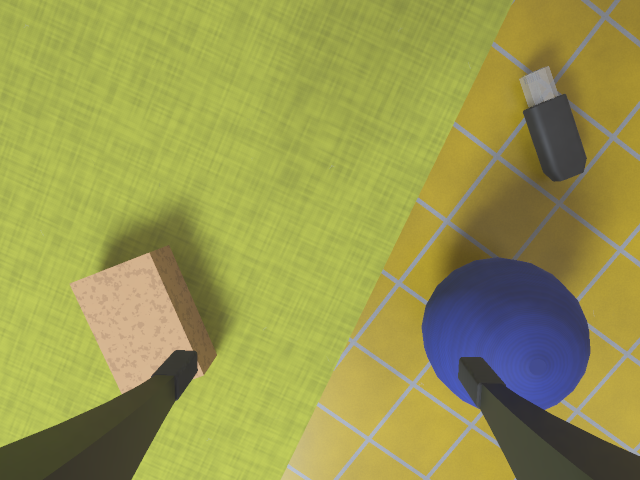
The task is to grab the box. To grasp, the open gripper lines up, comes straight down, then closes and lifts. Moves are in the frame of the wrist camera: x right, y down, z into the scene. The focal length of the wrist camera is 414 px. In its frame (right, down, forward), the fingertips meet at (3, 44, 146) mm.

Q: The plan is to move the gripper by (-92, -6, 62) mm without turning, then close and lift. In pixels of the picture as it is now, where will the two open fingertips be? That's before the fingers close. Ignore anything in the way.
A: (53, 314) and (233, 318)

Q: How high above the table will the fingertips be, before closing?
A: 17 mm

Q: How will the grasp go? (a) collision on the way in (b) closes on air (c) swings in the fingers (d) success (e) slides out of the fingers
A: d

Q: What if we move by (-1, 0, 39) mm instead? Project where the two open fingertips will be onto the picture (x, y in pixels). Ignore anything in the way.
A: (220, 336) and (426, 341)

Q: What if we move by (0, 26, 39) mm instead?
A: (224, 394) and (430, 399)

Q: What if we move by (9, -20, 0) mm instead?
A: (223, 304) and (483, 310)

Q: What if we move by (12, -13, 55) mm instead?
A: (255, 301) and (444, 305)

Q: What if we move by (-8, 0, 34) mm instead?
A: (203, 338) and (413, 343)

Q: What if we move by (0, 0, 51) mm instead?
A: (229, 330) and (422, 334)

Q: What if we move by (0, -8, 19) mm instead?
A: (211, 328) and (442, 333)

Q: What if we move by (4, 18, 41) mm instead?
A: (232, 374) and (436, 379)
